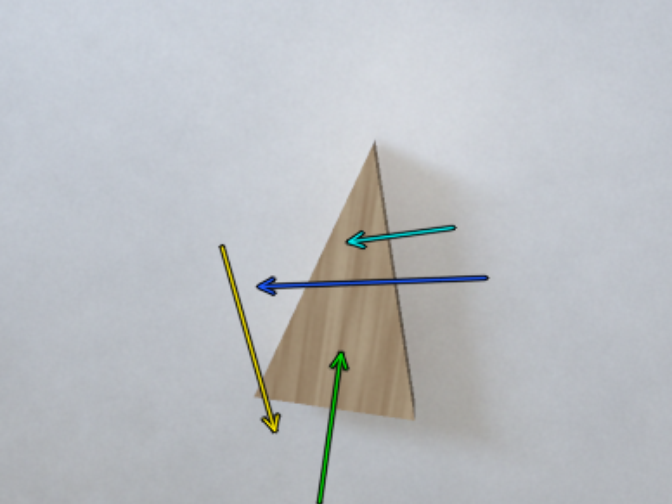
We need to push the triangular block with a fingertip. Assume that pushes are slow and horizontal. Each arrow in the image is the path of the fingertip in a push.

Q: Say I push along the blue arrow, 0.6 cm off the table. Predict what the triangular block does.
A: It slides, and turns counterclockwise by about 60° (seen from above).
